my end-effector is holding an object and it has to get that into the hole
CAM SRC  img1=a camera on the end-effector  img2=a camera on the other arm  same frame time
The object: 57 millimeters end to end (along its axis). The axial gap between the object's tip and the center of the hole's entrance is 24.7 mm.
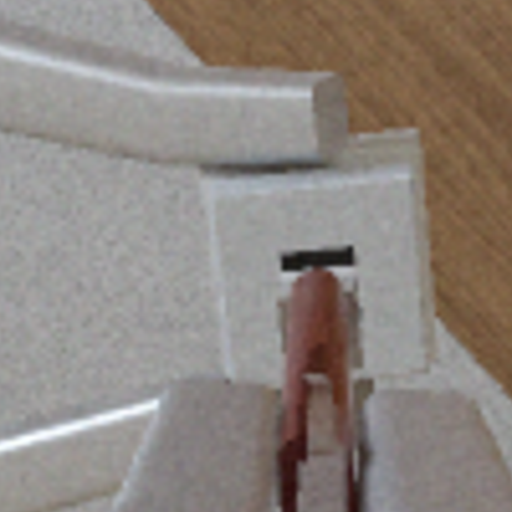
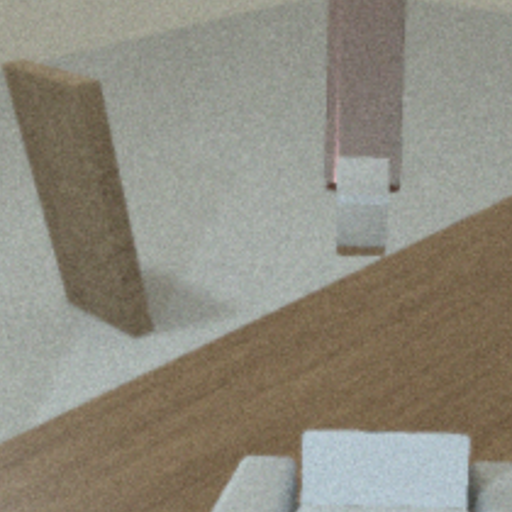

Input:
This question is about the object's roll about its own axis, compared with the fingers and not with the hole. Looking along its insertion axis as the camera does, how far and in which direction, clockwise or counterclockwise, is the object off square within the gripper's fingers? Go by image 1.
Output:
It's 9° counterclockwise off square in the fingers.
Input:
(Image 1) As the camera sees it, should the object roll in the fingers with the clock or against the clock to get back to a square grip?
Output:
with the clock
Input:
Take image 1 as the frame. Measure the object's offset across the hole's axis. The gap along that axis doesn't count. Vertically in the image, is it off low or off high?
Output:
High
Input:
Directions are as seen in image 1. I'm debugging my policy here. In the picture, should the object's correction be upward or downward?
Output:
Downward
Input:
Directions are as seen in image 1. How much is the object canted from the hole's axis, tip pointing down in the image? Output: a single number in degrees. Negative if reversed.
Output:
0
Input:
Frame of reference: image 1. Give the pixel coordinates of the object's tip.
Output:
[321, 304]
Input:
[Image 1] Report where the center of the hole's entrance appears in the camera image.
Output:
[320, 286]
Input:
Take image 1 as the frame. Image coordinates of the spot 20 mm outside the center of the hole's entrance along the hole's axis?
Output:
[320, 332]
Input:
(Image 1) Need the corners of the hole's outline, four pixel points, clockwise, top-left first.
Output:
[279, 253], [353, 246], [360, 318], [287, 326]
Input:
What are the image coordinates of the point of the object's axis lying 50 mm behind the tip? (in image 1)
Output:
[318, 475]
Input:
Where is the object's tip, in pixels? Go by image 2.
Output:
[360, 251]
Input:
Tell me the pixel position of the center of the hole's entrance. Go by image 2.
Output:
[383, 432]
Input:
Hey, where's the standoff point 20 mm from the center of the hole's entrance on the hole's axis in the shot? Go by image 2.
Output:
[387, 287]
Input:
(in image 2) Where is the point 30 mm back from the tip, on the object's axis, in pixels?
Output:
[366, 19]
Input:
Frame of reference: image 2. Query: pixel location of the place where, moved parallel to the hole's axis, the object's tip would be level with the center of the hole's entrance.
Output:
[356, 431]
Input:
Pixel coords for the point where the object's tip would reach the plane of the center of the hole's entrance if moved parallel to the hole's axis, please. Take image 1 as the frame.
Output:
[321, 250]
